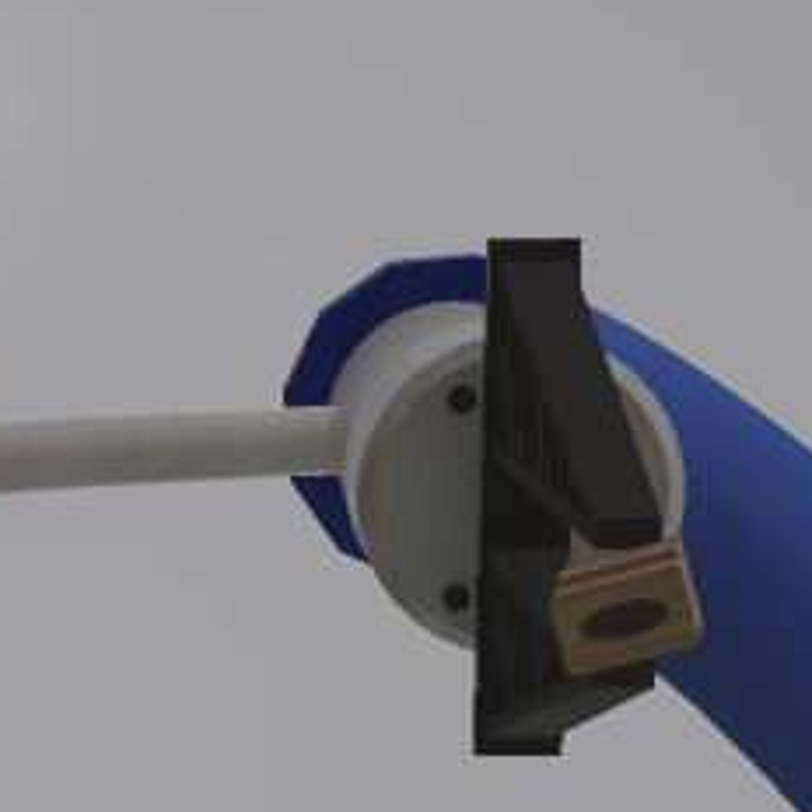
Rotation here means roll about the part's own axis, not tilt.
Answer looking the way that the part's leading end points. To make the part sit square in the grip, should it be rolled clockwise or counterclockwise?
counterclockwise

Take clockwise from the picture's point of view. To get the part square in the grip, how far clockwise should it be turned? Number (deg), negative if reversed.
+17

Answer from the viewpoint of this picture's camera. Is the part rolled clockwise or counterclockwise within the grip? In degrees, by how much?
counterclockwise, 17 degrees
